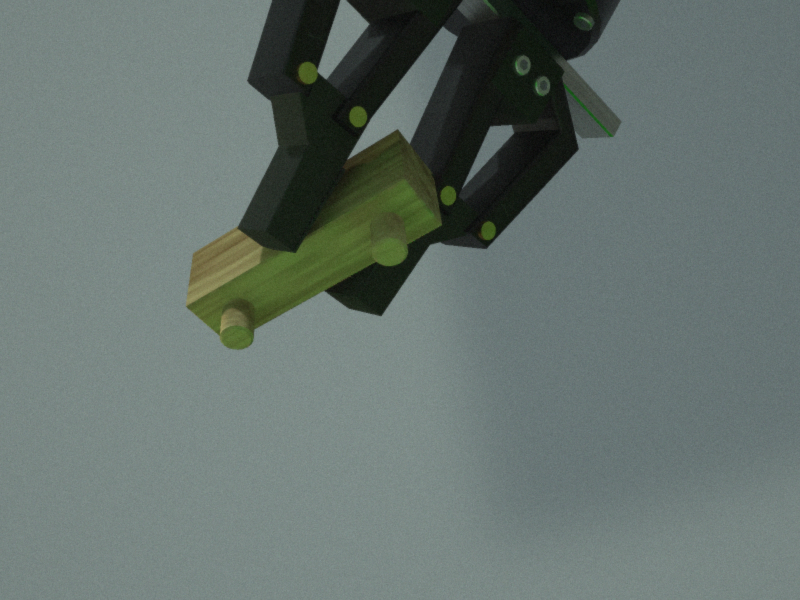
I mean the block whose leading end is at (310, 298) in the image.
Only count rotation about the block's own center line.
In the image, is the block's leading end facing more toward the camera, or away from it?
Toward
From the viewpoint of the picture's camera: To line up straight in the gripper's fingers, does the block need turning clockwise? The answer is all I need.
No
